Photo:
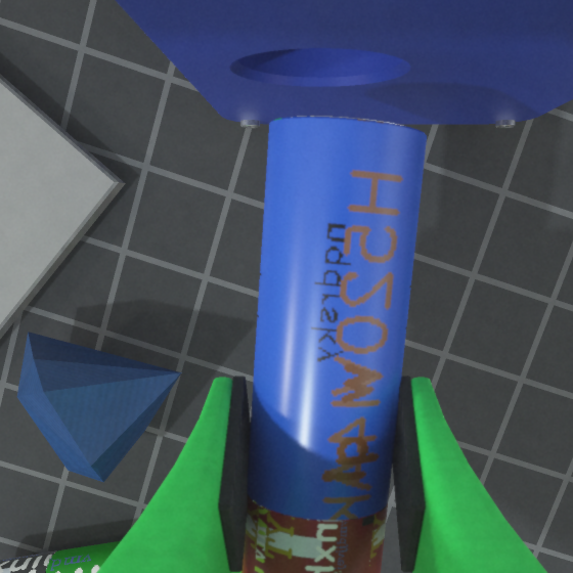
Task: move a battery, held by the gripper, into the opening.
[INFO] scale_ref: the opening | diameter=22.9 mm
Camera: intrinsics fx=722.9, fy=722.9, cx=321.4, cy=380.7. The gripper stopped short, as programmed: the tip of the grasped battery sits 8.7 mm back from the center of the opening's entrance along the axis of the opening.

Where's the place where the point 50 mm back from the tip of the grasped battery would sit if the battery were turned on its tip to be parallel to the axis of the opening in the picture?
x=345, y=483
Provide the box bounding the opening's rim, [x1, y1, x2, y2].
[238, 50, 402, 85]
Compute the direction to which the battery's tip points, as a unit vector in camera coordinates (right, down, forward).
[0.08, -0.98, -0.20]
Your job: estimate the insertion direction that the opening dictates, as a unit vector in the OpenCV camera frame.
[0.00, -0.98, -0.21]
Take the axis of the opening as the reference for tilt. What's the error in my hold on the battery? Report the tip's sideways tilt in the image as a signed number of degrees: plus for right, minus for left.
5°
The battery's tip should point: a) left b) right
a
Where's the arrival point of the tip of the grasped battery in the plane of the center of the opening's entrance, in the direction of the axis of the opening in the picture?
x=348, y=58
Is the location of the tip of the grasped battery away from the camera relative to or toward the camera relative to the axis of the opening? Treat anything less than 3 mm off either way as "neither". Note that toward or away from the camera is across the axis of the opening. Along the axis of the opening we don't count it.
Toward
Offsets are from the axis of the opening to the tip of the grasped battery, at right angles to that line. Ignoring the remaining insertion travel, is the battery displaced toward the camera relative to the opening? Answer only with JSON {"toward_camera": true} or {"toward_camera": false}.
{"toward_camera": true}
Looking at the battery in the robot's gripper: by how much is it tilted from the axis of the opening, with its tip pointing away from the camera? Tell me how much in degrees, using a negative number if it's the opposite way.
0
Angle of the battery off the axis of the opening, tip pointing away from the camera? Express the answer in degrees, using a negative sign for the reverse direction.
0
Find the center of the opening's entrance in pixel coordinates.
x=320, y=69
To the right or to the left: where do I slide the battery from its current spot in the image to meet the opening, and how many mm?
To the left, 4 mm
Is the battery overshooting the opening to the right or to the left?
right
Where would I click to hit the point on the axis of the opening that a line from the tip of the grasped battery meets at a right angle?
x=320, y=134
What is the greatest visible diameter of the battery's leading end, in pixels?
158 px
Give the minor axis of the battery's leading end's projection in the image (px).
22 px
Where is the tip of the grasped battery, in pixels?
x=348, y=128
